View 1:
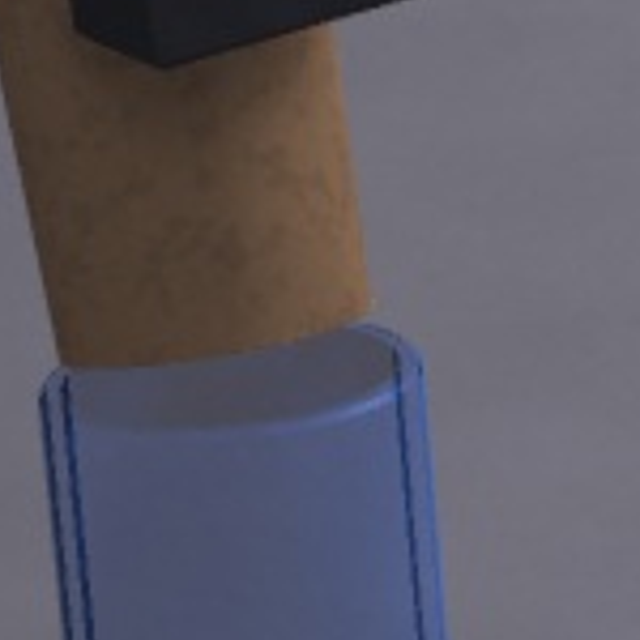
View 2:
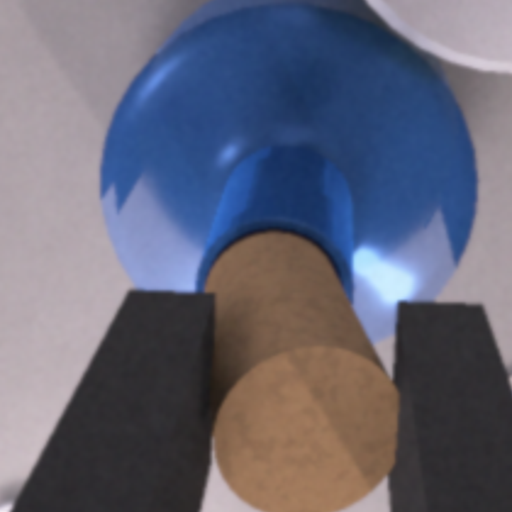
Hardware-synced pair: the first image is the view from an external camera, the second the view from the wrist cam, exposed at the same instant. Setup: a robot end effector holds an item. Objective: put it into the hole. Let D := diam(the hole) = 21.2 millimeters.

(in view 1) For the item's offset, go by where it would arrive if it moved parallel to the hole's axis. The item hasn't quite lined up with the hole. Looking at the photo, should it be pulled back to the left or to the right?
It should be pulled back to the right.
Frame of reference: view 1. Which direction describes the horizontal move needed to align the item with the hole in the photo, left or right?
Right
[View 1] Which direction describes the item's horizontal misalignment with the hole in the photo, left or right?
Left
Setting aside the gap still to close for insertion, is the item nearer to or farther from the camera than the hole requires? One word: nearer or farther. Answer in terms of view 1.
nearer
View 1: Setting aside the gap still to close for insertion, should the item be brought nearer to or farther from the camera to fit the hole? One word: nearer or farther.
farther
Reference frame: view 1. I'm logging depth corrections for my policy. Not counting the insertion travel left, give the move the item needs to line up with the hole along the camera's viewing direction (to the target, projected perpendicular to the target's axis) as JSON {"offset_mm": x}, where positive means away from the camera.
{"offset_mm": 0.7}
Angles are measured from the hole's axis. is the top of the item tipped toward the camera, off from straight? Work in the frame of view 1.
no
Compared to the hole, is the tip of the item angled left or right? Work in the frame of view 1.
Right.
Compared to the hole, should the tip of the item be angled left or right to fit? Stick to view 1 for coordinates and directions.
Left.
